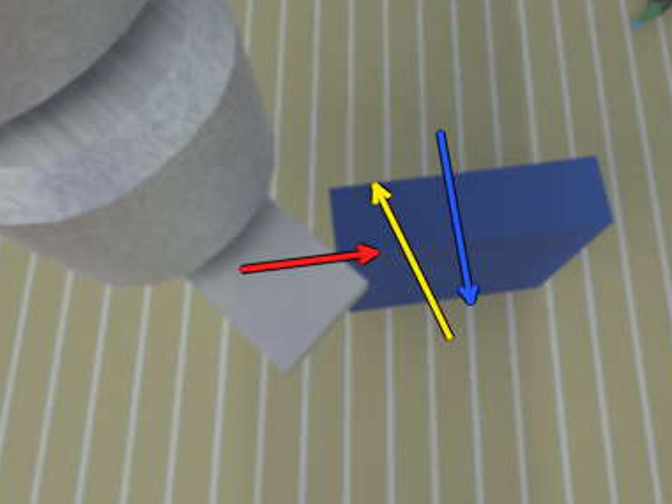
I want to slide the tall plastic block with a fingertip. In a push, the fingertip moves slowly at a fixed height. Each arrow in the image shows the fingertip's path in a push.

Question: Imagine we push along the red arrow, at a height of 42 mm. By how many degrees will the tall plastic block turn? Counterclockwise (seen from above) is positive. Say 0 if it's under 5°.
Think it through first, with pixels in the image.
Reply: The push goes from (243, 269) to (374, 252).
In the image, it goes mostly right.
The center of mass is at (452, 247). Projected to the push's height, it's at (454, 242).
The push's line passes through the center of mass.
Pushing right, through the center of mass, slides it with almost no turn.
Answer: 0
